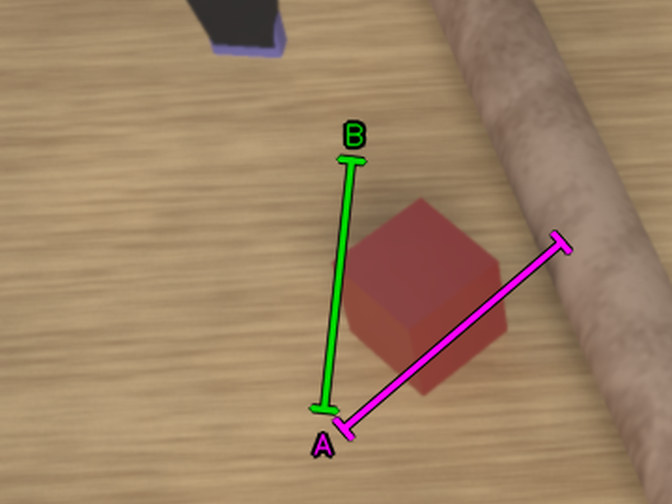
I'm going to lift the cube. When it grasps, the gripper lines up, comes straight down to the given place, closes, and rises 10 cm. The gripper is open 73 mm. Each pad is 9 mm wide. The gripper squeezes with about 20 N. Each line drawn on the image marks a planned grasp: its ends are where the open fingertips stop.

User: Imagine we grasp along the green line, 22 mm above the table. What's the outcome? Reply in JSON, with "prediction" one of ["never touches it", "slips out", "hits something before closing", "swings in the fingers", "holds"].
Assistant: {"prediction": "slips out"}
